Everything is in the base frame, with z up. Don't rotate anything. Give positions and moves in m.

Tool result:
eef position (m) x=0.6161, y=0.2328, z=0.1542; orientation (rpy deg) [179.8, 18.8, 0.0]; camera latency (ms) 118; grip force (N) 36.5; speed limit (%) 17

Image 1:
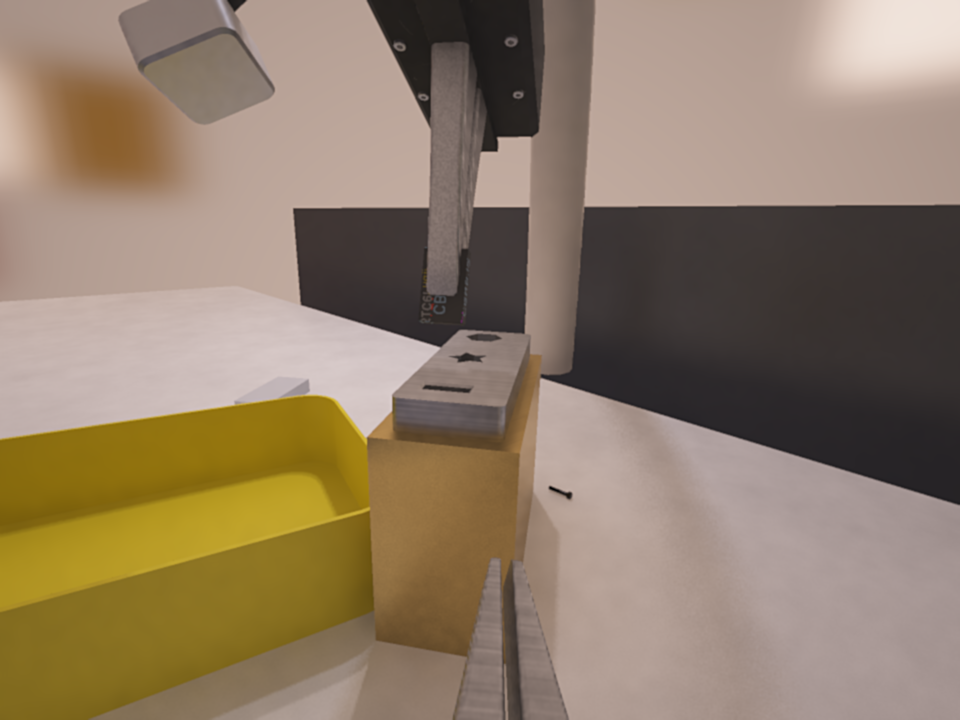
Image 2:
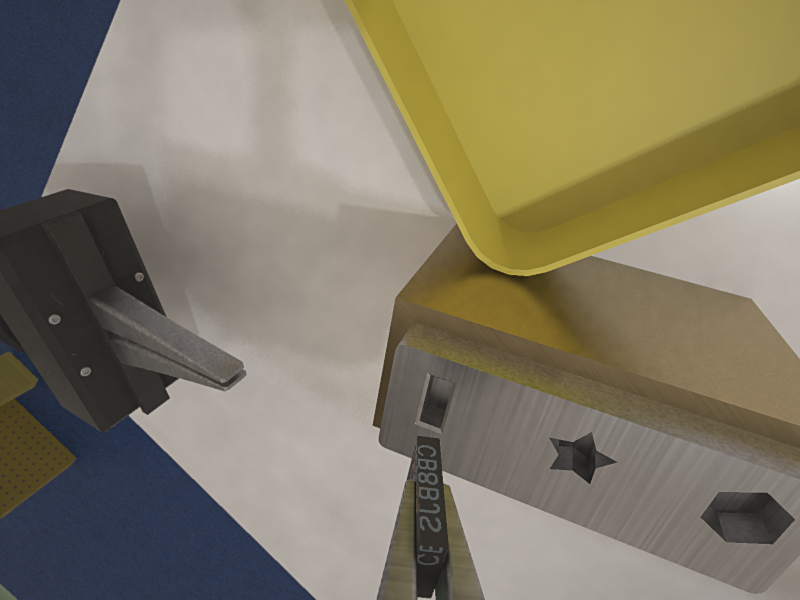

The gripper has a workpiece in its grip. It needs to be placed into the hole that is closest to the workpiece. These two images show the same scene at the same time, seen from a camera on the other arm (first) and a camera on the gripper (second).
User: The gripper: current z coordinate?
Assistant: 0.1542 m
